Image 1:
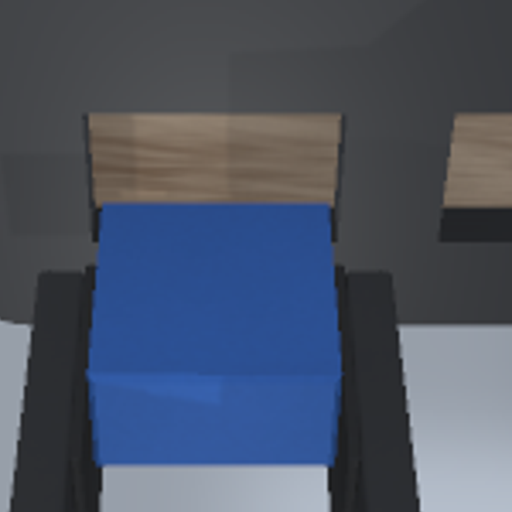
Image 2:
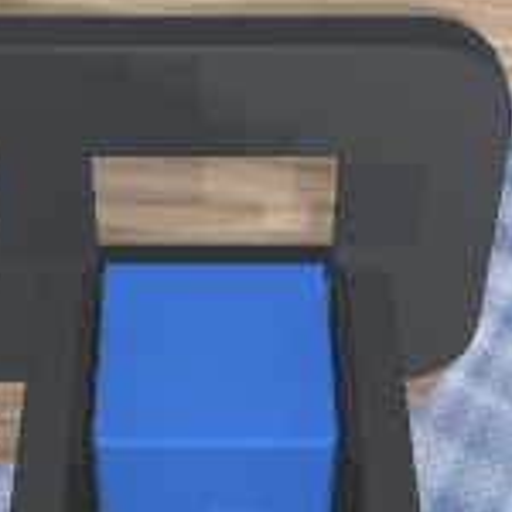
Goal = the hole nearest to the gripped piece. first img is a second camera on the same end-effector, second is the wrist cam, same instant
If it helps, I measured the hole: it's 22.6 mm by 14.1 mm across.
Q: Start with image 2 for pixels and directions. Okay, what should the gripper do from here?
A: It's lined up and straight, so slide it straight in.
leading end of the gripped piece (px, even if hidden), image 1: (215,245)
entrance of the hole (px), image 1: (214,180)
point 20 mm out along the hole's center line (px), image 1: (214,335)
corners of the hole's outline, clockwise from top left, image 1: (82,114), (346,114), (337,241), (92,241)
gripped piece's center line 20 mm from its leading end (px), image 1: (214,418)
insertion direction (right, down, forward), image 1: [0.00, -0.72, 0.69]
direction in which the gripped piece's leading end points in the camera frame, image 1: [0.00, -0.72, 0.69]
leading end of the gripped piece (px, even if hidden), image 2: (214,303)
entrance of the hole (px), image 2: (215,220)
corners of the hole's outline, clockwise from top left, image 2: (86,157), (344,157), (335,278), (95,278)
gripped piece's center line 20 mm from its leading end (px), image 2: (215,477)
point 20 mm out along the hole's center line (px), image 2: (215,375)
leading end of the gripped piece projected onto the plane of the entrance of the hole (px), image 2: (214,228)
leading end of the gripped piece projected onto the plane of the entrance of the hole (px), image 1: (215,171)

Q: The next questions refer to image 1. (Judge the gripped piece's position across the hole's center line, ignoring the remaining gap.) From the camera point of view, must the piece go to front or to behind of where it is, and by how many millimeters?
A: To behind, 1.0 mm

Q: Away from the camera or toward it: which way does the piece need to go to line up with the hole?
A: away
